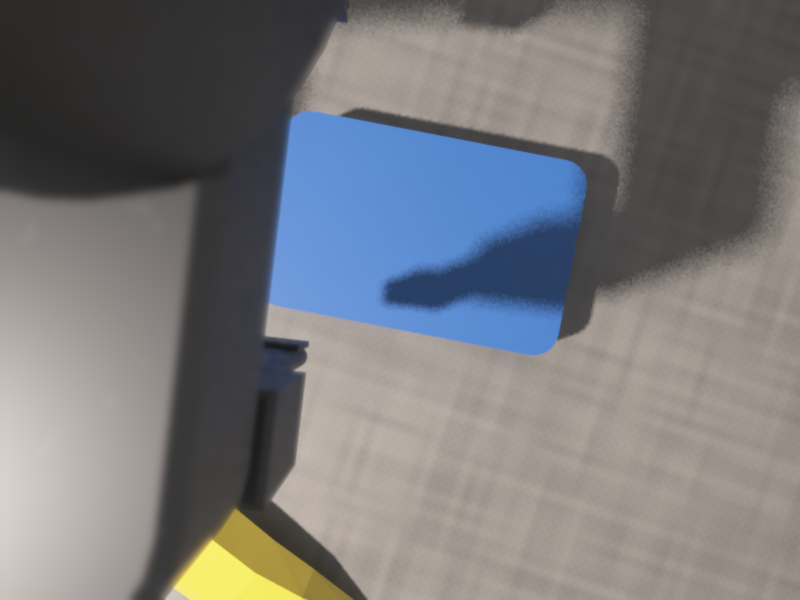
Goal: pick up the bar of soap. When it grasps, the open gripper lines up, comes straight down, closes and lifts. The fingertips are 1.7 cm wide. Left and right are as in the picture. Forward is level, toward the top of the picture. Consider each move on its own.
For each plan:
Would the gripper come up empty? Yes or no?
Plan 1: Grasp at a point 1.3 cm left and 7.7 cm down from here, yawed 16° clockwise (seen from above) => Yes
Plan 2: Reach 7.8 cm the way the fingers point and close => No
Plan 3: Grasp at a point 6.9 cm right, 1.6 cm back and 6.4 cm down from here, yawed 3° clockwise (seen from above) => No
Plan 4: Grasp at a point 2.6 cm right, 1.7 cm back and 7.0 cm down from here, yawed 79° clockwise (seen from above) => Yes
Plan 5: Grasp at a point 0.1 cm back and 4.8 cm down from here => Yes
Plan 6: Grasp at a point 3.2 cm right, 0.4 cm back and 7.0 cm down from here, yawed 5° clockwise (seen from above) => No
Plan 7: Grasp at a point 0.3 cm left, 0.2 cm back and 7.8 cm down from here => No
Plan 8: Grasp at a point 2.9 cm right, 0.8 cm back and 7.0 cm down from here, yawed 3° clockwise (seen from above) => No
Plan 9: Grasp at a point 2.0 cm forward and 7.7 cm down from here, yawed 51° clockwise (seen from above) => Yes
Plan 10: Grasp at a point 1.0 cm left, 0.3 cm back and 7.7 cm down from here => No
